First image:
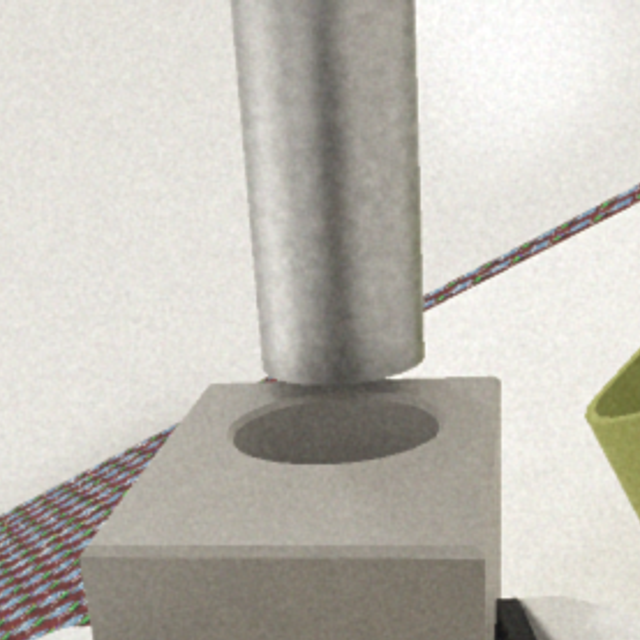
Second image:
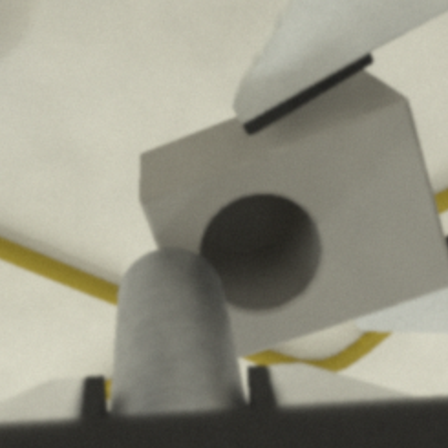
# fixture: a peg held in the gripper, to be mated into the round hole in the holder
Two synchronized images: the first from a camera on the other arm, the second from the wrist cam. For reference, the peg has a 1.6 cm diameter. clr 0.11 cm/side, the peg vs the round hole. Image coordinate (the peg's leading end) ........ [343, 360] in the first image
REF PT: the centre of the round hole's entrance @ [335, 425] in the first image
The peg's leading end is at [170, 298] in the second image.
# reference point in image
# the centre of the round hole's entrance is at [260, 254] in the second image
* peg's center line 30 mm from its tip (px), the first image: [323, 23]
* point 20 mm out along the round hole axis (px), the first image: [320, 189]
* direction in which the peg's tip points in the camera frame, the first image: [0.09, 0.88, 0.46]
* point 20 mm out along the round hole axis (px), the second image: [276, 300]
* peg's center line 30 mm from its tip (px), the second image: [176, 382]
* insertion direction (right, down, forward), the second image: [0.04, -0.41, 0.91]
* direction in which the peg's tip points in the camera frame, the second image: [0.04, -0.41, 0.91]
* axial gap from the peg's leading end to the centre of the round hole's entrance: 1.6 mm
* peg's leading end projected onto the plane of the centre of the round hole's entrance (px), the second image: [170, 295]
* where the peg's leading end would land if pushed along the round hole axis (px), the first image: [344, 375]
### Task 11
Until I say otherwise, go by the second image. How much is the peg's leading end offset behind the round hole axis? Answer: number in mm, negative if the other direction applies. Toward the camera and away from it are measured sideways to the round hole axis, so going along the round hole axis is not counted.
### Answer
3.4
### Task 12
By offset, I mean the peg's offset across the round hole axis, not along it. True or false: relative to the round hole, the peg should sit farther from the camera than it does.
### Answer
False
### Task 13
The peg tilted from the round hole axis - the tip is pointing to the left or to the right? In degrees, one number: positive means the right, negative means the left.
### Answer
0
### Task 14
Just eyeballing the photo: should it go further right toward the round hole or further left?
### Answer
It should go further right.
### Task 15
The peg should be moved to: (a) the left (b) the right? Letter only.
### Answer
b
